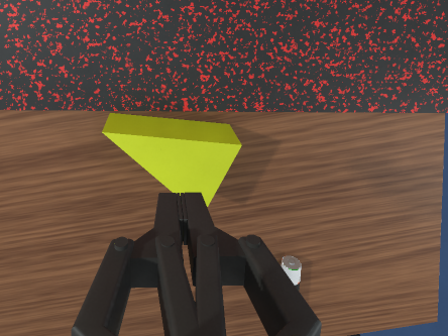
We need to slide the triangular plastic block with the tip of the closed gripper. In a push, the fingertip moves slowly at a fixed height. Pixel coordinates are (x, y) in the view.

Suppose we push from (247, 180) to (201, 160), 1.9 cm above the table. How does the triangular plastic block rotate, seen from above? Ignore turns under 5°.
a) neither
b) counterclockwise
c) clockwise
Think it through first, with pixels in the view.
In the view, it goes mostly left.
The center of mass is at (180, 153).
The push's line passes through the center of mass.
Pushing left, through the center of mass, slides it with almost no turn.
Answer: a
